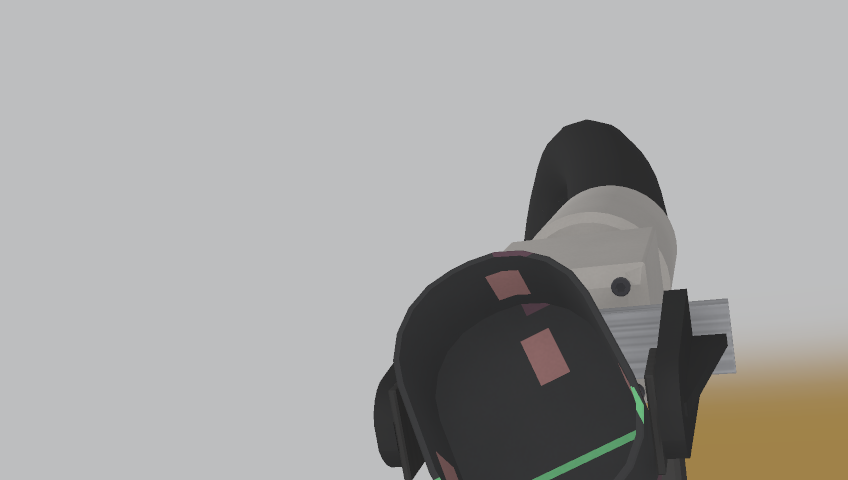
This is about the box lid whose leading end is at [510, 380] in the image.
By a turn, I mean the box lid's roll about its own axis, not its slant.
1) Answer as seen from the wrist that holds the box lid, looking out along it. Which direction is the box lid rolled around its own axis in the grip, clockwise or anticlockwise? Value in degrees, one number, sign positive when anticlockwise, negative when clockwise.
-24
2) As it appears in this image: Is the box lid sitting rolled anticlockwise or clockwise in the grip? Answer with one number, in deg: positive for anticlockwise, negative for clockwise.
24
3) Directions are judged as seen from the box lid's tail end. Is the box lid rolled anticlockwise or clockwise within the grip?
clockwise
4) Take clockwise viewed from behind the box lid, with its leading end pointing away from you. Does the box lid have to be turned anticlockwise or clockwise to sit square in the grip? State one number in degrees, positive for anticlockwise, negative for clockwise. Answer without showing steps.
24
